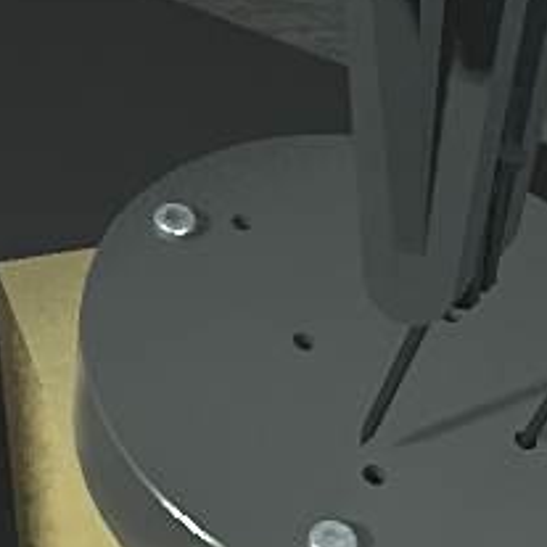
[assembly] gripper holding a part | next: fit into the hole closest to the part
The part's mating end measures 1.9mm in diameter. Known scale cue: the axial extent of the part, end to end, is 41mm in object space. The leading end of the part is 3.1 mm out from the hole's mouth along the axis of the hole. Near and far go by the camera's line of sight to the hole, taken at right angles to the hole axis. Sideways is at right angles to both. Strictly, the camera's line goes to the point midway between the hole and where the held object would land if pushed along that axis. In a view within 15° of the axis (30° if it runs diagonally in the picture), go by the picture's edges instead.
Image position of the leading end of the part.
(361, 445)
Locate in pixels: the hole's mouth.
(374, 474)
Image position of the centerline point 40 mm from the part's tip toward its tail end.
(501, 162)
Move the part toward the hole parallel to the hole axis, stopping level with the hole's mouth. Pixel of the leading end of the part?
(354, 460)
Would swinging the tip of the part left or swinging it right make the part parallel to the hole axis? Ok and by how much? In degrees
Right, 0.9 degrees
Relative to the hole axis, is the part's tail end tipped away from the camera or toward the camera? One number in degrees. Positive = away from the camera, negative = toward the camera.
5.6
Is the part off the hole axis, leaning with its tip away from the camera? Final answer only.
No
